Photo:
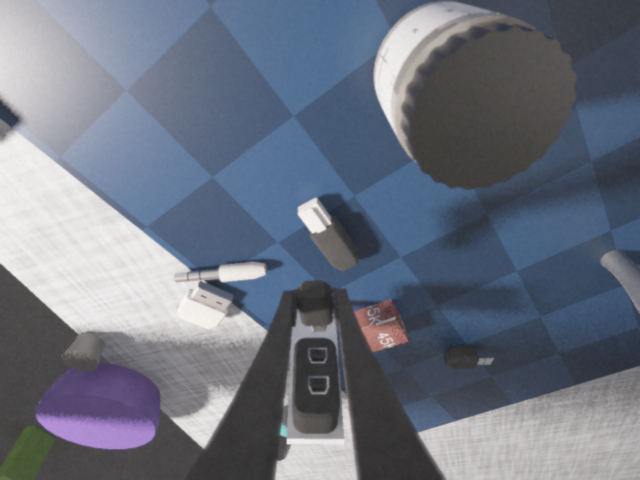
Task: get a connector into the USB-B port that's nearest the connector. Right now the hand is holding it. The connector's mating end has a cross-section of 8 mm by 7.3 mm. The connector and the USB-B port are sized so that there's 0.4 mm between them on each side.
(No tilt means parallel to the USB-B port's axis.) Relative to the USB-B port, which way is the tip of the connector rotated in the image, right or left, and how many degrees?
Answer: Right, 5 degrees
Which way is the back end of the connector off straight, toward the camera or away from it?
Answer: Toward the camera, by 15°.
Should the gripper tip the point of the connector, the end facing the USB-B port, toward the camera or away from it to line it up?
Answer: Toward the camera
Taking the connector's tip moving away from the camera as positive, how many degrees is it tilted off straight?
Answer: 15°
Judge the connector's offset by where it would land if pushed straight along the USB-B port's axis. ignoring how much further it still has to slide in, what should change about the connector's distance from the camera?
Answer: make it farther
